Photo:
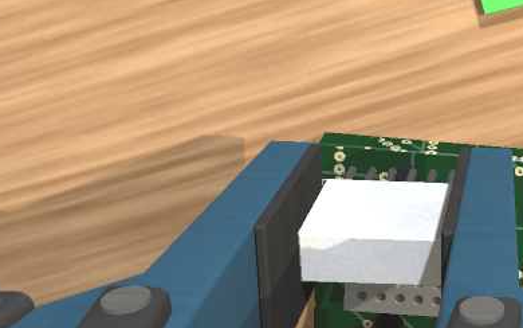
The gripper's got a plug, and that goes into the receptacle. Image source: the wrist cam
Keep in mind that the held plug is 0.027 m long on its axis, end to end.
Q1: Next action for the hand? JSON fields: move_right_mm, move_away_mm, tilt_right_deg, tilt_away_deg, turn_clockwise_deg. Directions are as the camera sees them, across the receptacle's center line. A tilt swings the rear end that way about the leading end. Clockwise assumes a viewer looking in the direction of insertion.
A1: {"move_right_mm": 5.7, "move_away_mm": 23.5, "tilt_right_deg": 2, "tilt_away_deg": -3, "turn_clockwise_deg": 4}
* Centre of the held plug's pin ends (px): (403, 180)
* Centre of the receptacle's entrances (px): (409, 291)
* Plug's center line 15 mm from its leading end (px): (388, 222)
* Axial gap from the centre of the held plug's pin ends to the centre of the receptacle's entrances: 4 mm
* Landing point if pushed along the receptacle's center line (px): (405, 172)
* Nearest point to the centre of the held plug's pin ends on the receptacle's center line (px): (407, 301)
